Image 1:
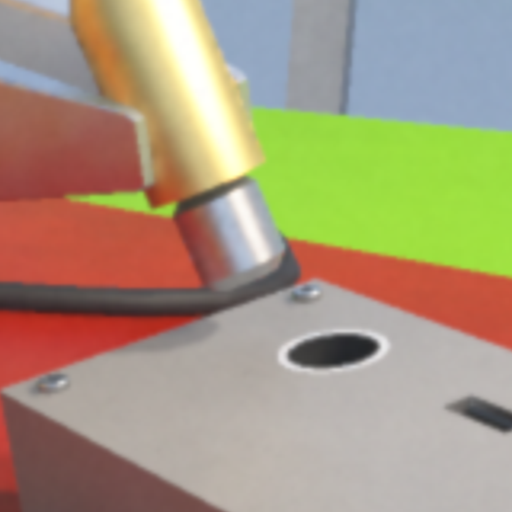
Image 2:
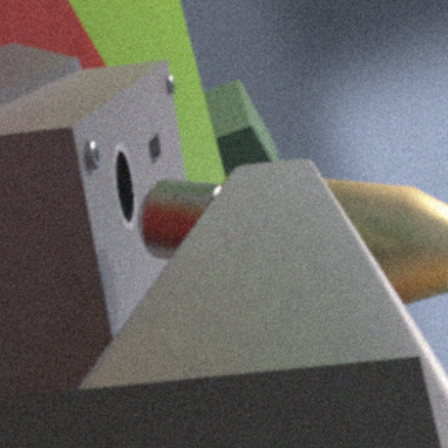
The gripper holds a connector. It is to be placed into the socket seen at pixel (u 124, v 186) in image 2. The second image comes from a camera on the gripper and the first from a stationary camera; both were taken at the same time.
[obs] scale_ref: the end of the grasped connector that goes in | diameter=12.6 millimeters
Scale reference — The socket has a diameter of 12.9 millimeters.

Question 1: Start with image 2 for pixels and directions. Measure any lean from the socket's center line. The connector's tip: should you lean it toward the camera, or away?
toward
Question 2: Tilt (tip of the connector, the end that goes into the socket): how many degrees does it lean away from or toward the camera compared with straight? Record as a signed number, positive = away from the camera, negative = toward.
17°
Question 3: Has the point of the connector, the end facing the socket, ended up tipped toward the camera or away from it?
Away from it
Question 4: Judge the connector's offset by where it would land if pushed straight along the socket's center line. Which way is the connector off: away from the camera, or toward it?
toward
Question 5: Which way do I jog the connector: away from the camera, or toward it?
away
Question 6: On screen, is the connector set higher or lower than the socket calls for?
lower
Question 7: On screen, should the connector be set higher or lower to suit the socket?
higher
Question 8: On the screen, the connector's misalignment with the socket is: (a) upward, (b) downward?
(b) downward
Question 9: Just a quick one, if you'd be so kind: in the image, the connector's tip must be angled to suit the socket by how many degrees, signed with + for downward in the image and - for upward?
+11°
